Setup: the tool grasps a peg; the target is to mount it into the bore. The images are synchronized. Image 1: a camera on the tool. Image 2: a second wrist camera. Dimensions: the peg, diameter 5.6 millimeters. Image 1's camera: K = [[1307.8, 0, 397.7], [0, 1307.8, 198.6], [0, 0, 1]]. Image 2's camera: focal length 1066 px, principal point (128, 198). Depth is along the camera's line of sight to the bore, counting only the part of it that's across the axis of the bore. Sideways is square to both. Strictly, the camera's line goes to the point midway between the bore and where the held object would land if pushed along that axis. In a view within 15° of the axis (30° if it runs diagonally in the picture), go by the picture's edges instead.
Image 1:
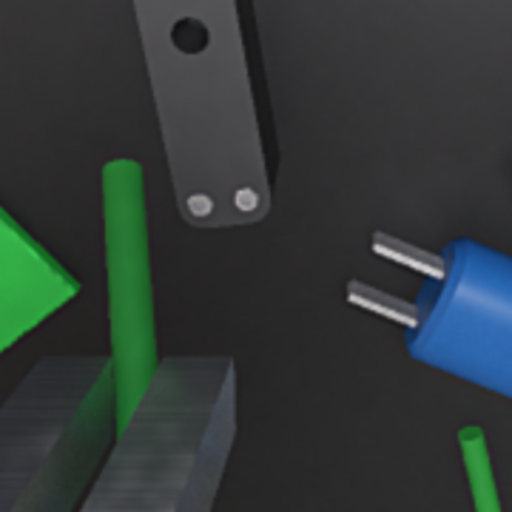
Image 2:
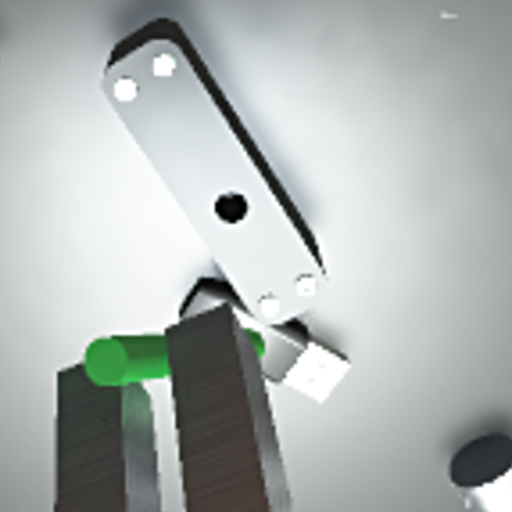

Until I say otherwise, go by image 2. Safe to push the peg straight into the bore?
Not yet. Swing the peg's tail end 19 degrees to the right and 28 degrees away from the viewer, pivoting on its leading end. Then guide it straight in.
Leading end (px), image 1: (122, 171)
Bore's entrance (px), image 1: (190, 36)
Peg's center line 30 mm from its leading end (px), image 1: (135, 362)
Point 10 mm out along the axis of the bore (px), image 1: (182, 53)
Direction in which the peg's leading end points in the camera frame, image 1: [-0.17, -0.83, 0.54]
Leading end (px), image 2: (248, 346)
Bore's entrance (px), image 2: (231, 207)
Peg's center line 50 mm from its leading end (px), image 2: (105, 361)
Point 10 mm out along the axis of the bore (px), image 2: (233, 225)
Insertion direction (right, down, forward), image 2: [0.06, -0.35, 0.94]
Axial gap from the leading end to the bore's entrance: 61.8 mm
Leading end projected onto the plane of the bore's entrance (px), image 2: (233, 205)
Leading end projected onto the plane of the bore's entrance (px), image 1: (186, 37)
